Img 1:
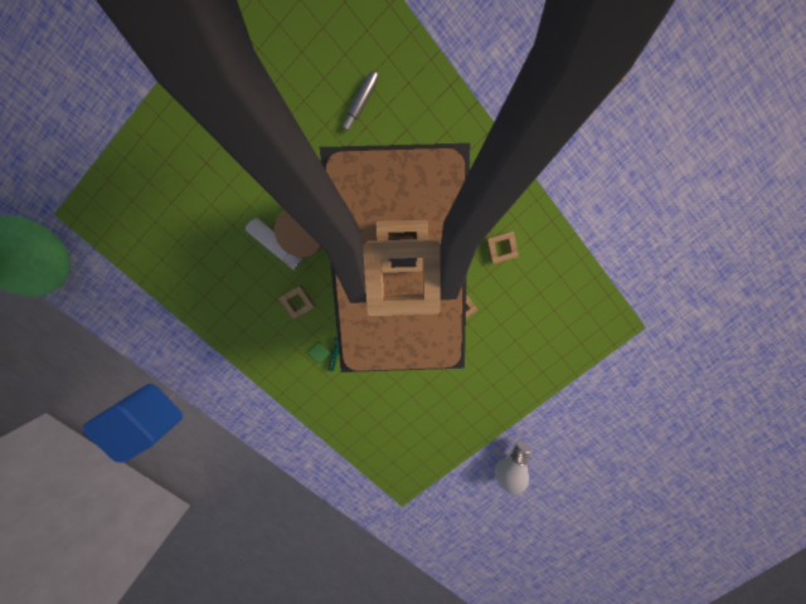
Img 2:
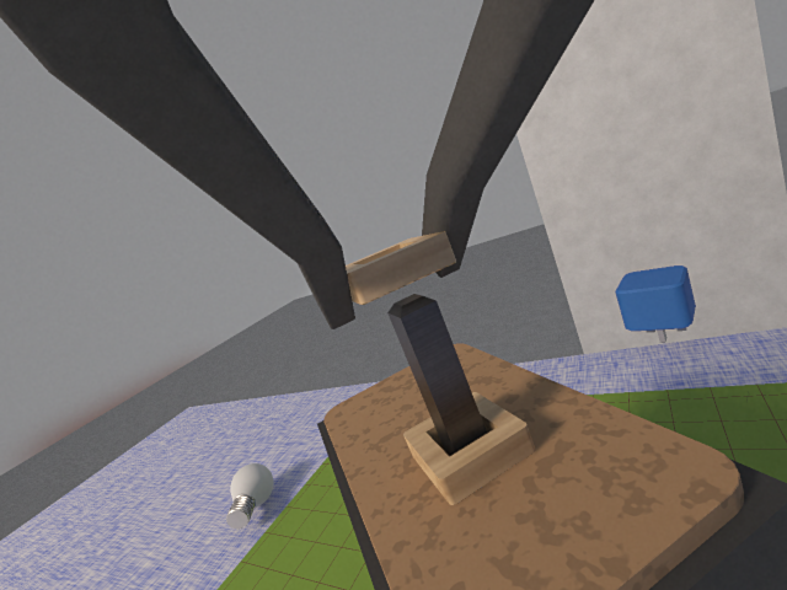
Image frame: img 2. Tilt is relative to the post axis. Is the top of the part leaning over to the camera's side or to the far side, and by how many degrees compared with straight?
To the far side, 2 degrees.
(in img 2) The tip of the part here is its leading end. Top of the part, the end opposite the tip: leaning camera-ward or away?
Away
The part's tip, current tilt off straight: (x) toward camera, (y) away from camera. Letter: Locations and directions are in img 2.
x
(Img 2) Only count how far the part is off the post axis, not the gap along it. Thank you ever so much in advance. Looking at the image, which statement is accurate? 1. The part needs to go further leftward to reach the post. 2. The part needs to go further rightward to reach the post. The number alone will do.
2
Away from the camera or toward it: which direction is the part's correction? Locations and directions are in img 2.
Toward the camera.
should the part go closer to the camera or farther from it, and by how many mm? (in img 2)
closer to the camera, 6.0 mm
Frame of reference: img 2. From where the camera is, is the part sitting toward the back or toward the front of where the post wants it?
back
